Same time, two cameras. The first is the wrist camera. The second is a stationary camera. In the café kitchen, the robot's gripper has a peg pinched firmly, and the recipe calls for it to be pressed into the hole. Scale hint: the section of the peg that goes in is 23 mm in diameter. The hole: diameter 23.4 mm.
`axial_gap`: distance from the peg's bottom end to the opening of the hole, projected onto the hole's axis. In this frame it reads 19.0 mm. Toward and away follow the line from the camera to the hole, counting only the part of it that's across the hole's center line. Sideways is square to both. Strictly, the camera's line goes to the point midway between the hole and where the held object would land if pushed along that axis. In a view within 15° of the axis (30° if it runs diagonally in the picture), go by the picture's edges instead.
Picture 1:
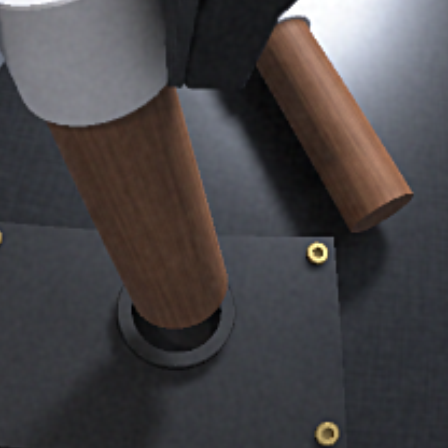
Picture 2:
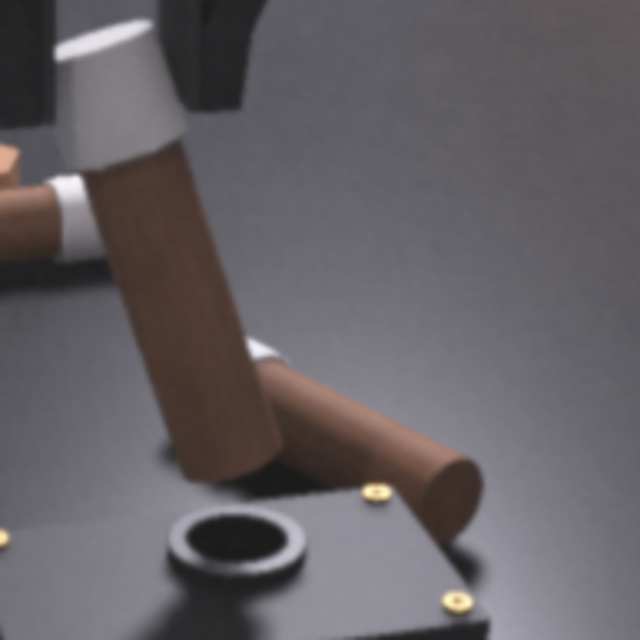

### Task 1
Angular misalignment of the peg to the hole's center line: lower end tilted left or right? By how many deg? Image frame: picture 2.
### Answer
Right, 19 degrees
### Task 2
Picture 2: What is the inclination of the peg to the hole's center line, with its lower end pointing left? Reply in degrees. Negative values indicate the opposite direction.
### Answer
-19
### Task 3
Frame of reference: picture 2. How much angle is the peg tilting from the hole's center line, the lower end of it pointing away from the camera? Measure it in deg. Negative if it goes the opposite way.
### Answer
-7
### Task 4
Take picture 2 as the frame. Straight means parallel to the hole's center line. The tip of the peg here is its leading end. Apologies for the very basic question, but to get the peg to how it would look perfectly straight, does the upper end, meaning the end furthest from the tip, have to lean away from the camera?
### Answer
No
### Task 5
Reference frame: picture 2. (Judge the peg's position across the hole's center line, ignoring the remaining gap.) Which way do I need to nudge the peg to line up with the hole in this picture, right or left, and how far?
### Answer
Right, 1.5 mm
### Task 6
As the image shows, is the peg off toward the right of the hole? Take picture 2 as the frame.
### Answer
No
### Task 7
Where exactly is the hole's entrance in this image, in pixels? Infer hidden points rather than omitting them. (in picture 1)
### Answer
[176, 309]
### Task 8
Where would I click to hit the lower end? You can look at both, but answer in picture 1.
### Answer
[179, 285]
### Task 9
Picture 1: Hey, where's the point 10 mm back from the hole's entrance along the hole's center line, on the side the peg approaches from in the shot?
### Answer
[180, 299]
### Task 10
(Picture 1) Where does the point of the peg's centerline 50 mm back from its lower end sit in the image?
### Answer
[129, 153]
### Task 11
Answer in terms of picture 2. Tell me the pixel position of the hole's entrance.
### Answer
[236, 538]
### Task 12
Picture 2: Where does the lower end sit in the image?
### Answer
[232, 460]
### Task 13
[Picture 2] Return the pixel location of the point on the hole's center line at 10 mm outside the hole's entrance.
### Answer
[238, 497]
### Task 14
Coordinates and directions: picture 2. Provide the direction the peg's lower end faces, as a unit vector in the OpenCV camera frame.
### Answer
[0.30, 0.93, 0.22]
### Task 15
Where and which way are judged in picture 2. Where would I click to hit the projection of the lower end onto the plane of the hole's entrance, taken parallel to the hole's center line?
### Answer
[230, 537]
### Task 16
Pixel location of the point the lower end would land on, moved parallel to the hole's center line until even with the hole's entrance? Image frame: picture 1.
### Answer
[171, 307]
